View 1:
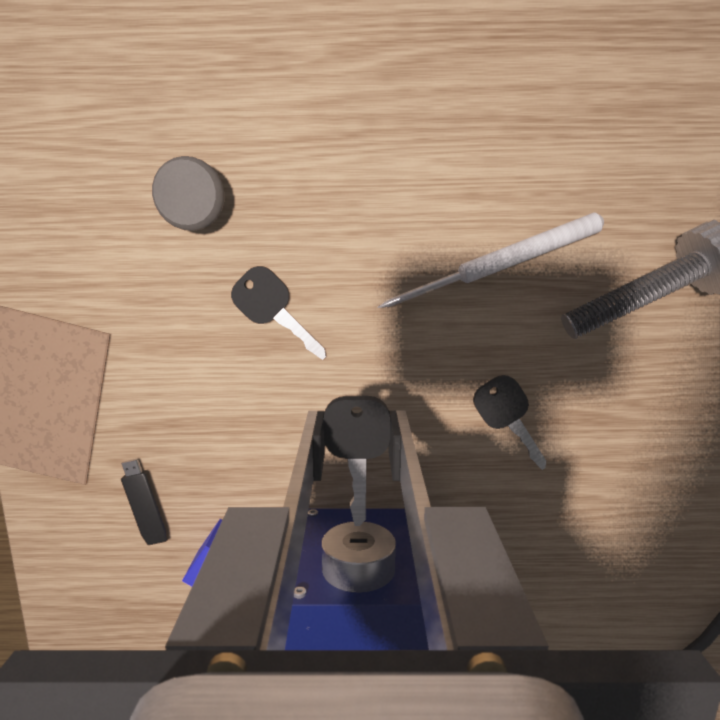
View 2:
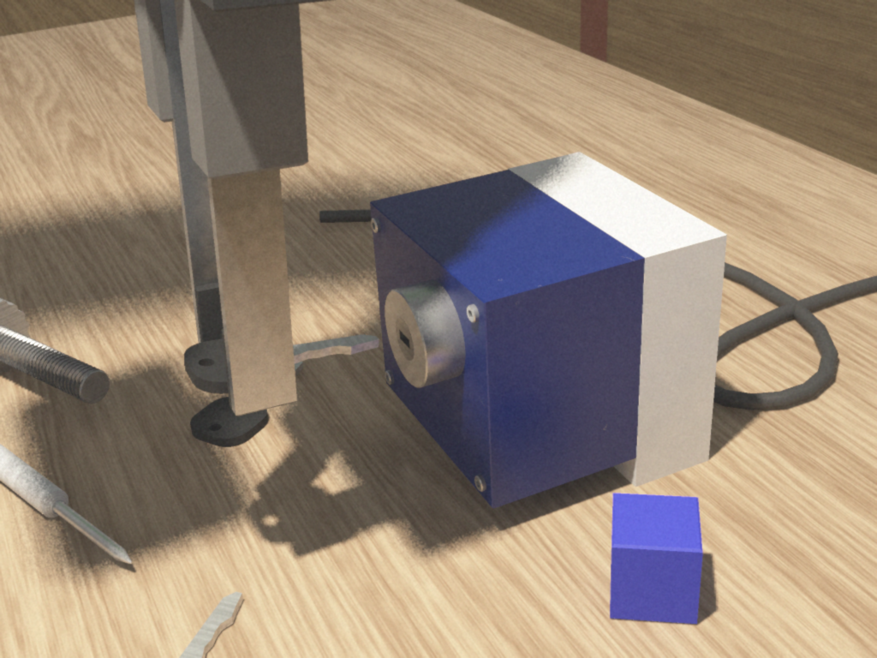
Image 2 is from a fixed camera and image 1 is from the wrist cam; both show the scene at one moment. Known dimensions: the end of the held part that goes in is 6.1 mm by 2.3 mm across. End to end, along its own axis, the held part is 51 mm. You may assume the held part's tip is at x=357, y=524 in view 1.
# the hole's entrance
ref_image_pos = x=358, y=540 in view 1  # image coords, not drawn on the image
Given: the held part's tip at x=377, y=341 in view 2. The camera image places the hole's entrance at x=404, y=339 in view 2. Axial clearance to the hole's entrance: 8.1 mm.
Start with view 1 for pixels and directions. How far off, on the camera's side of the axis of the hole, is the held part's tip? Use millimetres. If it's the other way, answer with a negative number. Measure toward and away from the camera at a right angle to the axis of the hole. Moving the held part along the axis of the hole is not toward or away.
+2

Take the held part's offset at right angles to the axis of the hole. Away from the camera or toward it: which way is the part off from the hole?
toward

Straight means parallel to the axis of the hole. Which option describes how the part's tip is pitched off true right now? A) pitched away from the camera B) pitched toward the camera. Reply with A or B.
A

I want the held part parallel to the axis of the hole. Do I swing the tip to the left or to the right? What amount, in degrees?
0.2 deg left

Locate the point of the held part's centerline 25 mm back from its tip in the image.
x=357, y=465

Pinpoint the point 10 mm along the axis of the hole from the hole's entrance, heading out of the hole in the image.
x=358, y=516

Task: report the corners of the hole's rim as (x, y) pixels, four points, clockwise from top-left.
x=349, y=538, x=367, y=538, x=367, y=543, x=349, y=543

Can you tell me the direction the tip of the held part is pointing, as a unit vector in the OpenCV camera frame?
[0.00, 0.94, 0.34]

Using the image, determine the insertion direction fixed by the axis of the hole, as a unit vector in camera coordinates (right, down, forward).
[0.00, 0.98, 0.21]

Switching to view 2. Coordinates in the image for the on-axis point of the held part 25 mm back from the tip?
x=288, y=355

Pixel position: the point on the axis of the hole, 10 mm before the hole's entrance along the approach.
x=370, y=348

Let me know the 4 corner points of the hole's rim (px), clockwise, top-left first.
x=399, y=329, x=409, y=339, x=410, y=349, x=400, y=338

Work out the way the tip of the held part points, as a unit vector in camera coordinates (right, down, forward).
[0.90, -0.14, 0.42]

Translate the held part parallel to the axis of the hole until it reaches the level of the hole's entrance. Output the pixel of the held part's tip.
x=405, y=333

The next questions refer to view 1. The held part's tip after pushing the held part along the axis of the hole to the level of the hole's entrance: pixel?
x=357, y=543

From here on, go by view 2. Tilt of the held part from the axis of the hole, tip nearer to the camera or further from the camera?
further

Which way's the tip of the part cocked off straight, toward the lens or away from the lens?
Away
